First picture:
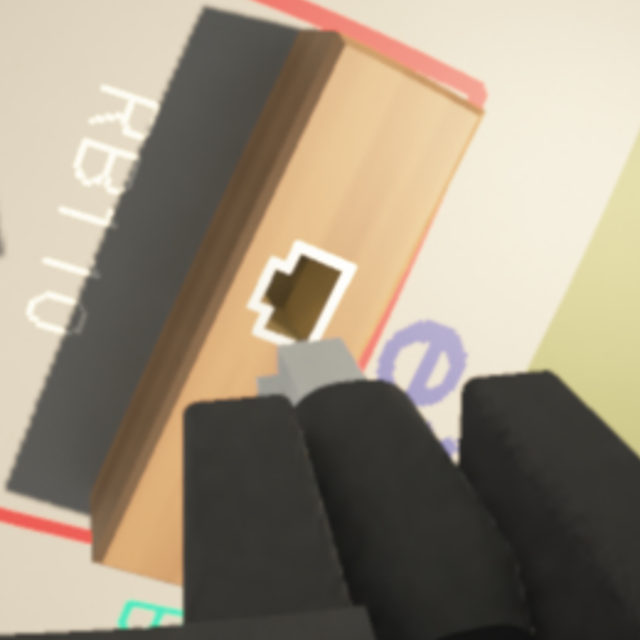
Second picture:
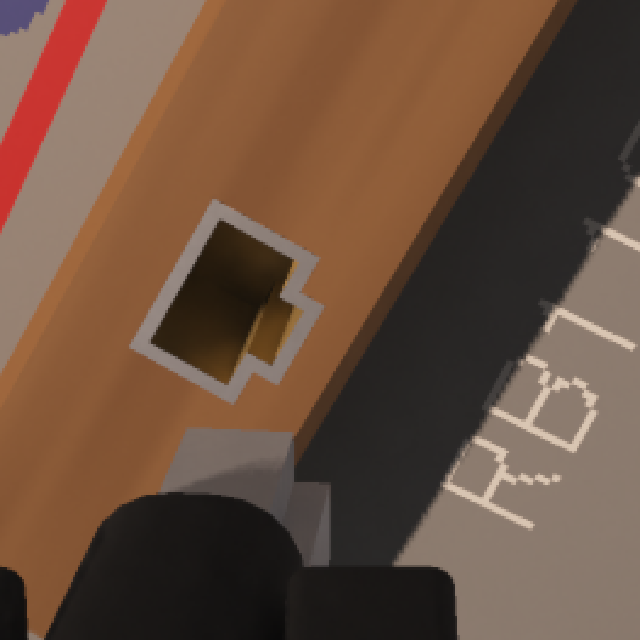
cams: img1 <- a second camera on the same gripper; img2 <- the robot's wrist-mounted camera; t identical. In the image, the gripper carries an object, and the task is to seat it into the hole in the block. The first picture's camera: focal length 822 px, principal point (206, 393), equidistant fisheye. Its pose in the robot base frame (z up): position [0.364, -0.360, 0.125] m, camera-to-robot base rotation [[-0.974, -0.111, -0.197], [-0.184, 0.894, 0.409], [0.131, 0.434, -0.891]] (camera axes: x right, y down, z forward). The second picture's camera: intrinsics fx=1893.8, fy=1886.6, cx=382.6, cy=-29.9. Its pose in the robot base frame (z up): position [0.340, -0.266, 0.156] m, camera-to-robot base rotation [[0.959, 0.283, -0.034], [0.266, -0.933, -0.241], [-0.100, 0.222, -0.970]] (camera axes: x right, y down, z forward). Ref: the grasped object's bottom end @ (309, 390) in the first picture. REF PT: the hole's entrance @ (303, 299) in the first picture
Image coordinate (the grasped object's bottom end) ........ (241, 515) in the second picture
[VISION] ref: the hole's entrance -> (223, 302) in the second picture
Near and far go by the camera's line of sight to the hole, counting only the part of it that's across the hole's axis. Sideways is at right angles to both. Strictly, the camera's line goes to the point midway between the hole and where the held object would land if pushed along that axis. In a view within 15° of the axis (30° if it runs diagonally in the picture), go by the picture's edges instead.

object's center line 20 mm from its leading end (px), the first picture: (363, 502)
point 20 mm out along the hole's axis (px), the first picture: (344, 357)
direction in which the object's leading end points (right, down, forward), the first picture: [-0.12, -0.47, 0.88]
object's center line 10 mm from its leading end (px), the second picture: (214, 597)
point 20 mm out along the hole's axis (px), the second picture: (169, 419)
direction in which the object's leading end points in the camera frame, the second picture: [0.08, -0.19, 0.98]
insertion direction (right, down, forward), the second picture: [0.10, -0.22, 0.97]
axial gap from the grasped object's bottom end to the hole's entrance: 29.8 mm
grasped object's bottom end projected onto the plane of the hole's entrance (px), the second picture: (308, 322)
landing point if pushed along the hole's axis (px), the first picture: (255, 296)
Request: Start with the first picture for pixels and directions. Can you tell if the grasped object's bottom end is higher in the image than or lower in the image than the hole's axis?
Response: higher
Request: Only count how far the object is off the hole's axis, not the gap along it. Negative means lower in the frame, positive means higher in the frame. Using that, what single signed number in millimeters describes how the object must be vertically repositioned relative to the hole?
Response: -0.8 mm
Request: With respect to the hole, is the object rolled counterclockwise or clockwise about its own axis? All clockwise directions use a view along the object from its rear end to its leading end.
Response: counterclockwise
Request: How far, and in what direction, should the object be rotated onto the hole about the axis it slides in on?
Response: 29 degrees clockwise
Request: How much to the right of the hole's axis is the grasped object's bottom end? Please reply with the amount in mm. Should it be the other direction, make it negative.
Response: -6.7
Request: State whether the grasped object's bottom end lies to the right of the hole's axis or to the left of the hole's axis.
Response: left
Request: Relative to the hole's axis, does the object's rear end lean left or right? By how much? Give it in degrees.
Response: left, 1 degree
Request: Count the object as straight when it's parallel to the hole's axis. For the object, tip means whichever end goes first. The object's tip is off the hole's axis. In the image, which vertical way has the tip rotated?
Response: Up
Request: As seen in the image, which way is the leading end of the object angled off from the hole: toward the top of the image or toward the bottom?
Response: top
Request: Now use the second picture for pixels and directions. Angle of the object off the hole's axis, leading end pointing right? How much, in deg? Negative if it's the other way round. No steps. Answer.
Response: 0
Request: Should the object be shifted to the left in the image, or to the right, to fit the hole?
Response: It should be shifted to the left.
